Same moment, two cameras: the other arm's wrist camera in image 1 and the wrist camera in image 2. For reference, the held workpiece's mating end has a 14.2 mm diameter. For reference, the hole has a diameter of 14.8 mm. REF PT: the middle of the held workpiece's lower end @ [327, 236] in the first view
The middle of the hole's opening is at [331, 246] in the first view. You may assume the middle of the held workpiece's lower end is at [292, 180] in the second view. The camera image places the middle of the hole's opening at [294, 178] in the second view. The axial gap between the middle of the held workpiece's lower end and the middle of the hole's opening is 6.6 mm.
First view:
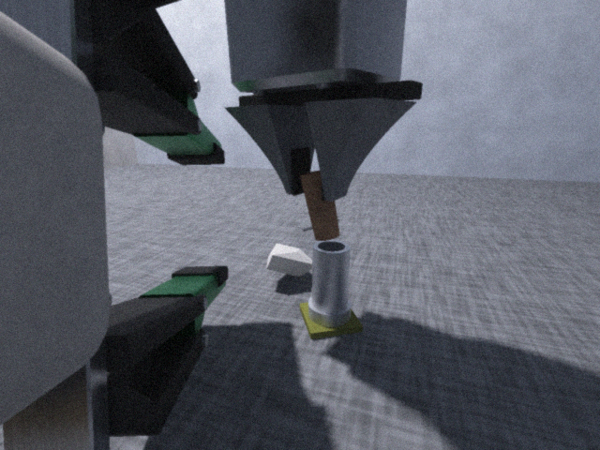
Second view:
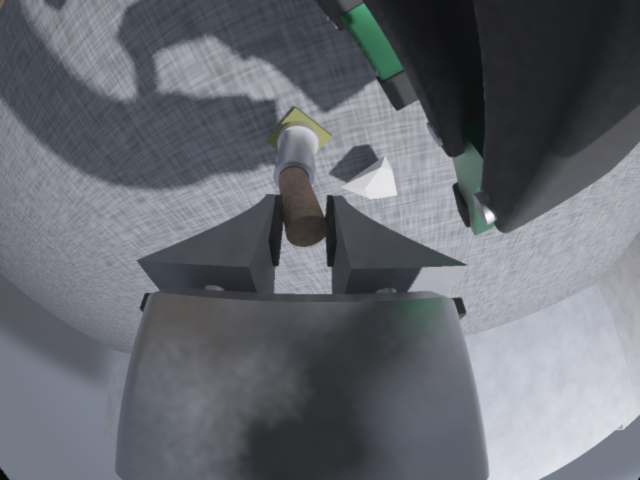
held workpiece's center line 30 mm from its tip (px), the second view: [305, 224]
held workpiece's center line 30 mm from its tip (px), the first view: [316, 179]
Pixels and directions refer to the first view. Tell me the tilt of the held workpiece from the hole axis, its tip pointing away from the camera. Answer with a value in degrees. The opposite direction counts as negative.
-3.2
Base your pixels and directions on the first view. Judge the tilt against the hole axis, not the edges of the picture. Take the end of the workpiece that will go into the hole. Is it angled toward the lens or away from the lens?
Toward the lens
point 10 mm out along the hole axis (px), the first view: [331, 228]
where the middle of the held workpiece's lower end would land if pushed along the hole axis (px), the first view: [327, 248]
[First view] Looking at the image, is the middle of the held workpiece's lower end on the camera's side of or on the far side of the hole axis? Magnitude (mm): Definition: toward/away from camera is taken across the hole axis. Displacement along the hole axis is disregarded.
camera's side, 3.4 mm
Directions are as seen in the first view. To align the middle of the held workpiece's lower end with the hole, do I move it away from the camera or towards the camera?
away
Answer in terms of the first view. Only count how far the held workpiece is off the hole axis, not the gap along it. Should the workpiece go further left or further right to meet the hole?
right
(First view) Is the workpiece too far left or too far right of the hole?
left
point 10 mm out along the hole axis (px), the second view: [292, 191]
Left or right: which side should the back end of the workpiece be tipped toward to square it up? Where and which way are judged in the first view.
Right
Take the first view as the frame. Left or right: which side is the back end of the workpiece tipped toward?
Left
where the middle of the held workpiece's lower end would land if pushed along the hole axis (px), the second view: [293, 171]
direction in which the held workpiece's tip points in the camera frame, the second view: [-0.24, -0.69, 0.68]
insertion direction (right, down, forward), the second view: [-0.03, -0.75, 0.66]
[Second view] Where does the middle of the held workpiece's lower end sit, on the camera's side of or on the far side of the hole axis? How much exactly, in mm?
camera's side, 4.0 mm
